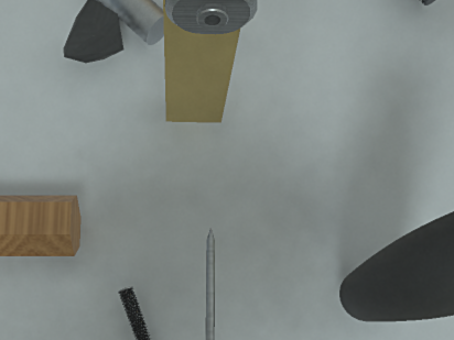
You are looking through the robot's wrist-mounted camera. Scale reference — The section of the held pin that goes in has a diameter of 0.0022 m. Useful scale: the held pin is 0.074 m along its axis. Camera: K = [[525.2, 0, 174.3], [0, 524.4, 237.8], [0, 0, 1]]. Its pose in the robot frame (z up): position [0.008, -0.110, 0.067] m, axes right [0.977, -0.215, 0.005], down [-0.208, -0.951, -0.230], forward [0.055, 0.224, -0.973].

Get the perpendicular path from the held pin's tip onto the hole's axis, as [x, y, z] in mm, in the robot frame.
[0.1, 0.0, 1.1]
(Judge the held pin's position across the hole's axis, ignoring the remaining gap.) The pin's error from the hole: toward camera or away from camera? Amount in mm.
Away from camera, 1.1 mm.
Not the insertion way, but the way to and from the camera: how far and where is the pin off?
1.1 mm too far from the camera
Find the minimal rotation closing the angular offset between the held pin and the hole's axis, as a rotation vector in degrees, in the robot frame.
[0, 0, 0]
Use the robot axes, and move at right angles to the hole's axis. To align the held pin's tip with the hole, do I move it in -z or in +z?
+z
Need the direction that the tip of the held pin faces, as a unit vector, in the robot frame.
[0.24, 0.97, 0.01]
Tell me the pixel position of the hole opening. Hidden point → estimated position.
(212, 20)
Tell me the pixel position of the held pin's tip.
(210, 228)
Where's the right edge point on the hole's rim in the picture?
(220, 20)
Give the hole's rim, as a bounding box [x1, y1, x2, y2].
[204, 15, 220, 25]
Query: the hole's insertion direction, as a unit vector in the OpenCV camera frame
[0.02, -0.97, 0.23]
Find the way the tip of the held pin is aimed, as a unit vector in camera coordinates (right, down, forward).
[0.02, -0.97, 0.22]
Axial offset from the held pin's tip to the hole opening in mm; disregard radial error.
59.5 mm
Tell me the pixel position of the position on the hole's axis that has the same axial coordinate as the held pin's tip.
(211, 227)
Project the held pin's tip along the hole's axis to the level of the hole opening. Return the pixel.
(211, 22)
